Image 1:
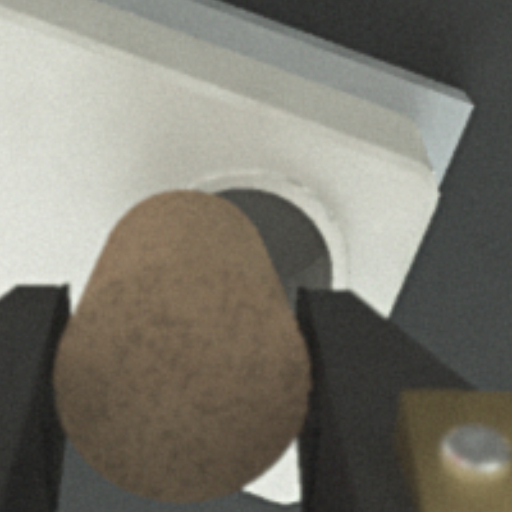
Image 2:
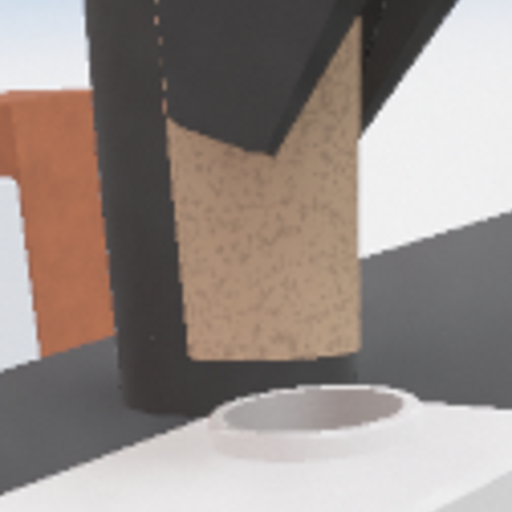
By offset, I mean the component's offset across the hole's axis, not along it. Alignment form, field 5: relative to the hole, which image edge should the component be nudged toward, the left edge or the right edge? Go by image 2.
Right edge
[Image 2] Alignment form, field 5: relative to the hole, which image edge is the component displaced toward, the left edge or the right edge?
Left edge
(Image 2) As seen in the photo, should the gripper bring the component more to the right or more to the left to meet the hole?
It should bring it more to the right.
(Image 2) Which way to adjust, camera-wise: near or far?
Far.
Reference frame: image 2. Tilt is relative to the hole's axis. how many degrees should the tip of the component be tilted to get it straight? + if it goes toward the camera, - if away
-6°
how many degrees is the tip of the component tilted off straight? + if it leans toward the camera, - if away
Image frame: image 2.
+6°
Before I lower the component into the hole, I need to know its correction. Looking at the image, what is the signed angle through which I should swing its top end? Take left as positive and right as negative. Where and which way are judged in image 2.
2°
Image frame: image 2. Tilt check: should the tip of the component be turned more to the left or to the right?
right
